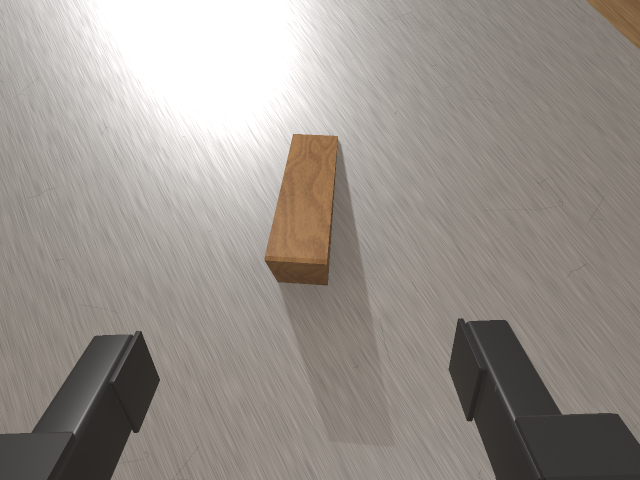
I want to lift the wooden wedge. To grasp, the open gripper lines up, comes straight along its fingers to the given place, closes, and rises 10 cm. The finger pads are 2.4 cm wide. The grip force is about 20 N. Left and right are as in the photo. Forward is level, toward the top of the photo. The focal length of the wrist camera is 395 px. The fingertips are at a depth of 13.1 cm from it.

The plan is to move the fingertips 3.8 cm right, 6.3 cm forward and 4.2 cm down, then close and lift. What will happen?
A finger hits the wooden wedge on the way in.

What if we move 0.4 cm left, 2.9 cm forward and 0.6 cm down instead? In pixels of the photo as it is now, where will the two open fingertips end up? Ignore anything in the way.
(159, 275) and (429, 264)

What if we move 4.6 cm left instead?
(15, 355) and (312, 344)
